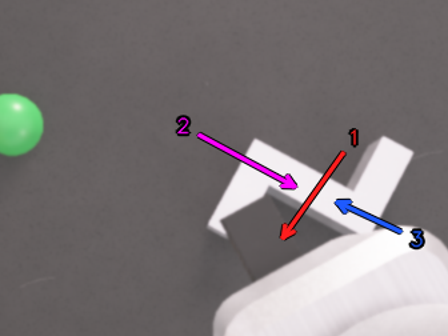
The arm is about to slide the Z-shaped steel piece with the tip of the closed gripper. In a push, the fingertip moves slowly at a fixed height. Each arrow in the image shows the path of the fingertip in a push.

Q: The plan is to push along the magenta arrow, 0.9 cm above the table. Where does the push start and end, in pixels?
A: From (199, 135) to (294, 186)

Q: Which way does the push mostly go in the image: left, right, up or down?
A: right

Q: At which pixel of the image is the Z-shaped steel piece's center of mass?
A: (306, 191)

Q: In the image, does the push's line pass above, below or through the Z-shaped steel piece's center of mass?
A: Through it

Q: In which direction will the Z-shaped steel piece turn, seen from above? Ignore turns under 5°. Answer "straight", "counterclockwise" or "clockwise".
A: straight
